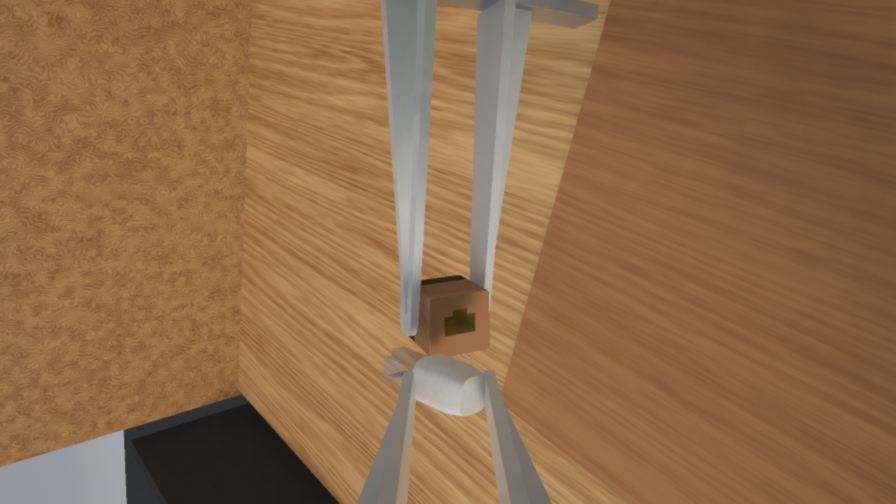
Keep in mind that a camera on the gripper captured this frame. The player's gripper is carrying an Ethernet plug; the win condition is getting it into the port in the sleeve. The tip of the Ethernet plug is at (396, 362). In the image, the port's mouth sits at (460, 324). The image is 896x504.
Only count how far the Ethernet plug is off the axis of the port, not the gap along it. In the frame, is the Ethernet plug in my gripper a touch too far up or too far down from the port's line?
down
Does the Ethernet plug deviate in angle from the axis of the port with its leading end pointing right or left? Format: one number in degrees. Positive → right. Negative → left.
-24
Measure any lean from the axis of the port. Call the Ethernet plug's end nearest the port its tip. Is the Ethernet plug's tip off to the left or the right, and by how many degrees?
The left, 24°
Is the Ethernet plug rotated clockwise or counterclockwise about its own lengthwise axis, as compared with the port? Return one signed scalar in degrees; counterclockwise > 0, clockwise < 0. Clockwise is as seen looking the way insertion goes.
-8
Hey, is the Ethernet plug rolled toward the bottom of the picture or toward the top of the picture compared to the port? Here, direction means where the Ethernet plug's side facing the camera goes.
up
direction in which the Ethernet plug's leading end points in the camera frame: [-0.73, -0.14, 0.67]
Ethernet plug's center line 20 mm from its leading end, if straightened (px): (416, 387)
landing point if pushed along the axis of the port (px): (394, 360)
